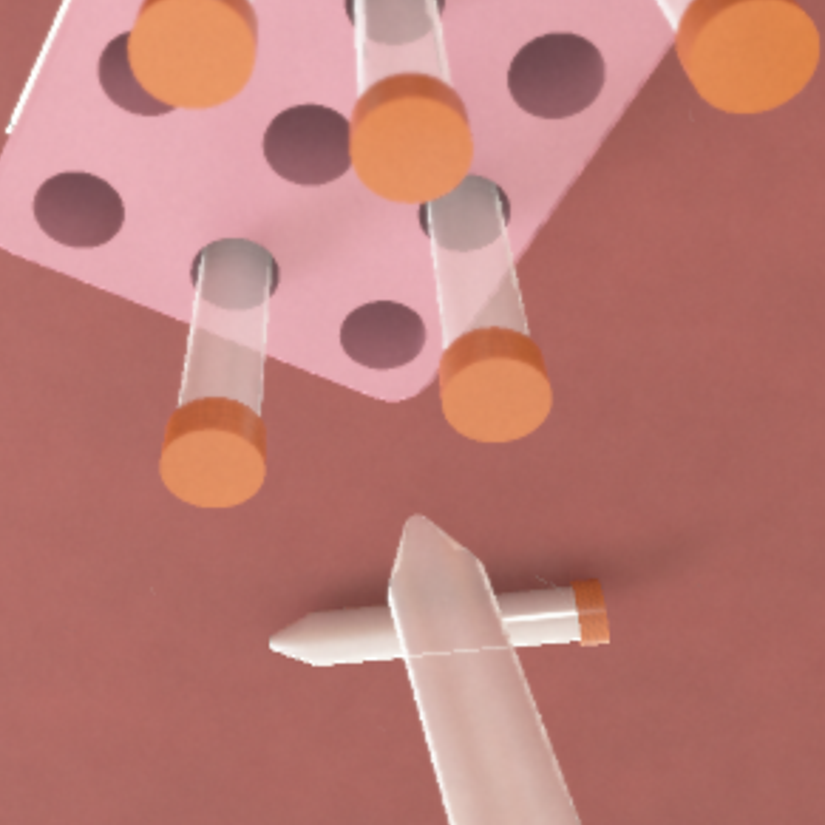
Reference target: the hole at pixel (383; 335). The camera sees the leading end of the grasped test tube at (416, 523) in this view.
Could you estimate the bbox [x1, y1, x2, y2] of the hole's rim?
[339, 300, 426, 369]

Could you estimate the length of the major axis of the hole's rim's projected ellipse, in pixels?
87 px

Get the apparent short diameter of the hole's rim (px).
69 px

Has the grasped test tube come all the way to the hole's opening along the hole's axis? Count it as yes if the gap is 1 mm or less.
No

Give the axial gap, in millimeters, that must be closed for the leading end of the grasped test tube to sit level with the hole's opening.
55.0 mm

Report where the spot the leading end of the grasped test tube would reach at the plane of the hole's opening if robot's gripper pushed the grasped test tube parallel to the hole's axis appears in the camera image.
(396, 265)

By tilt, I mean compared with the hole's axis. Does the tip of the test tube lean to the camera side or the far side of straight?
It leans to the far side, by 5°.

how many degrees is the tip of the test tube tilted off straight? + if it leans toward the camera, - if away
-5°

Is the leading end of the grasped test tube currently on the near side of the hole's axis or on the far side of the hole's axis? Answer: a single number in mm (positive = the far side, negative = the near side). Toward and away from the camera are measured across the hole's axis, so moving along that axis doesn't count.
-14.4

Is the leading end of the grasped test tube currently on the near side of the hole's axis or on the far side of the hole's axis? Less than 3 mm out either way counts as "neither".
Near side

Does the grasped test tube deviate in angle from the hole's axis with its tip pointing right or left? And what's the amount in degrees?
Left, 10°

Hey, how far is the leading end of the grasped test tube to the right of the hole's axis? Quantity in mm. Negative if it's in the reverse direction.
3.0

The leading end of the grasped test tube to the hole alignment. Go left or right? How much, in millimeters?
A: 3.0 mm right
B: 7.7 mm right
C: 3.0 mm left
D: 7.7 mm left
C
